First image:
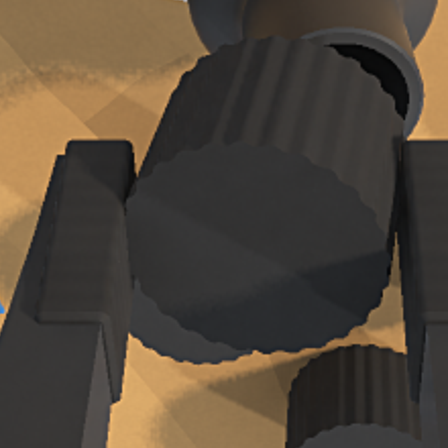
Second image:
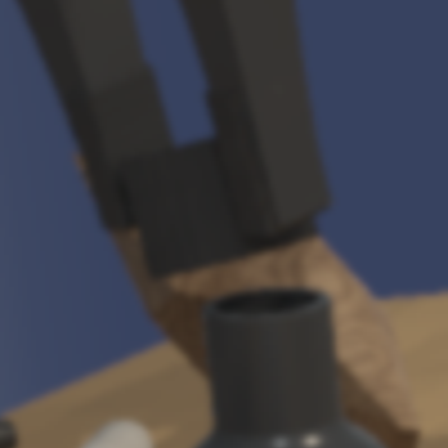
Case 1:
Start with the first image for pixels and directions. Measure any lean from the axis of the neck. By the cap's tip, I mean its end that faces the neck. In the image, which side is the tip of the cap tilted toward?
Right
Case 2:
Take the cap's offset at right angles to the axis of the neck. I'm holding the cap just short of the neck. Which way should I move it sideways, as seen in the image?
Right.
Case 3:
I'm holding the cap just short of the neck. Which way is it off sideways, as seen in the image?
Left.
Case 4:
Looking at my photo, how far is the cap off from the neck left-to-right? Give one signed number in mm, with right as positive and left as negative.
-6 mm
